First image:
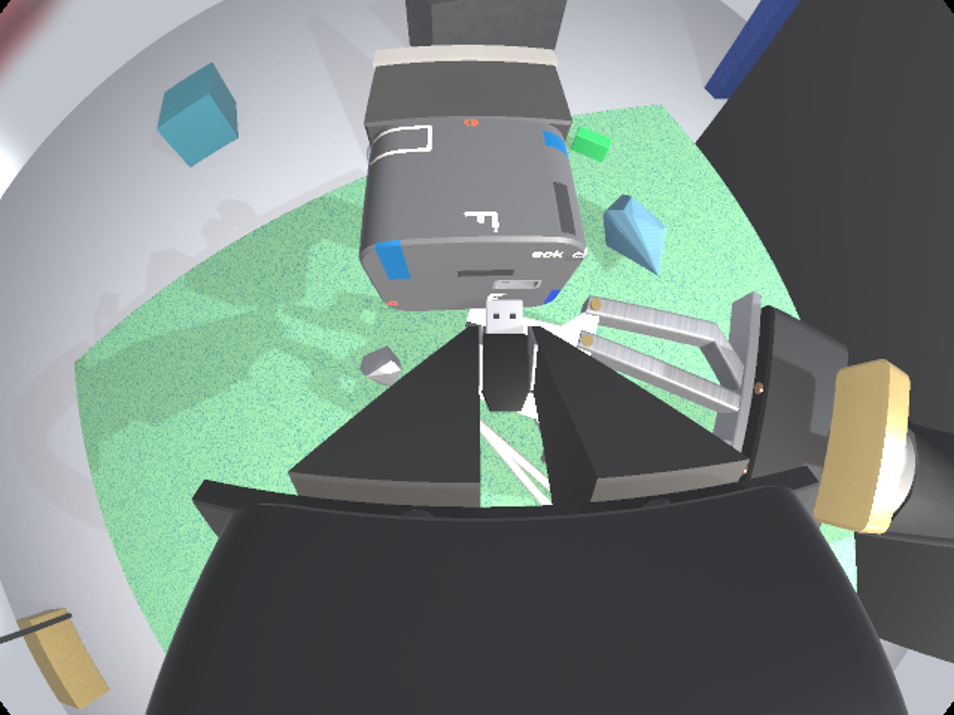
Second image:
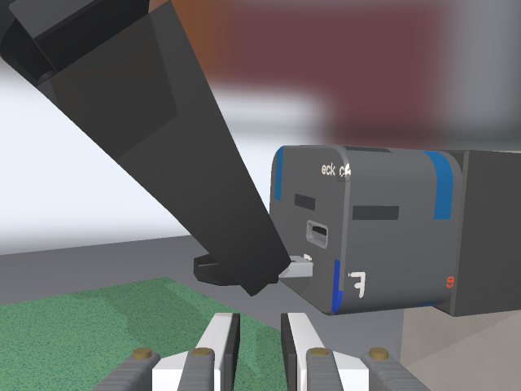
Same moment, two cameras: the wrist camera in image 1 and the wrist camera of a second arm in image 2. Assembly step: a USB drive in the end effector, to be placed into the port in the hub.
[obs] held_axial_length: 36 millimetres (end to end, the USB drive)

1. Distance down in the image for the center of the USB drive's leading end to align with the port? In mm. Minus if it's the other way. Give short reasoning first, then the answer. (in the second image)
Tip at (305,265), port at (316,233)
Gap along the axis ≈ 1.7 mm
Pushed straight in, it lands at (310,265)
Its miss has a component of 31.6 px down in the image
Scale that way ≈ 3.08 px/mm
Offset = 31.6 / 3.08 = 10.3 mm
=> -10.3
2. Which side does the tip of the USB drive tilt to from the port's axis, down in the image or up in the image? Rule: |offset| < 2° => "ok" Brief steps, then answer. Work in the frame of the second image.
Tip at (305,265)
30 mm back along its center line: (216,268)
If it were straight, that would be at (217,270)
The difference has a component of 1.4 px up in the image
At about 3.29 px/mm, that's 1.4 / 3.29 = 0.4 mm
Its tail end leans asin(0.4 / 30) = 1° that way, so its tip points down in the image
=> ok
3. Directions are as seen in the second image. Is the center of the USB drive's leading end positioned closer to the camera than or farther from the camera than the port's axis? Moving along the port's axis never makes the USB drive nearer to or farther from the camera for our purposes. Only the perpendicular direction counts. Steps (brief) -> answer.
The second image: tip at (305,265), port at (316,233)
The first image: tip at (503,301), port at (517,284)
Let g be the gap along the axis, d the offset away from the second image's camera, and s the offset downward in the second image
s ≈ 10.3 mm
In the second image it looks 3.9 mm out along the axis: 0.89 g + 0.46 d - 0.02 s = 3.9
In the first image it looks -5.0 mm across the axis (right is positive): -1.0 d + 0.06 s = -5.0
Solving: g = 1.7 mm, d = 5.6 mm
=> farther
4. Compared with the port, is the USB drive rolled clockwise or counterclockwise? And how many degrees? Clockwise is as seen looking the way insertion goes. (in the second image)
3° counterclockwise
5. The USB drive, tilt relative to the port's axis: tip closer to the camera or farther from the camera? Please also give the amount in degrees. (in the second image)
3° closer
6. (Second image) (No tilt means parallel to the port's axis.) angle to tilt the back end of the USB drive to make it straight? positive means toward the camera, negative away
+3°
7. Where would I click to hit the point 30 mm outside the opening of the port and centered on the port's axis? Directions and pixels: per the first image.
(524,381)
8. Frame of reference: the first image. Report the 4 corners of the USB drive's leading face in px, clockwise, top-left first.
(486,299), (522,299), (520,304), (485,303)
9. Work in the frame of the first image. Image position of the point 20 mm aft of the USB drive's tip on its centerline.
(504,360)
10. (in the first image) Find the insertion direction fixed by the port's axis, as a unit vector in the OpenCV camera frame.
[-0.05, -0.98, 0.18]
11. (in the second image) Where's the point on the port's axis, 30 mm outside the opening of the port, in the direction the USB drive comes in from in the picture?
(226,235)
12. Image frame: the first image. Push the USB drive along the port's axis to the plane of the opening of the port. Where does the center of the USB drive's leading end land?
(503,297)
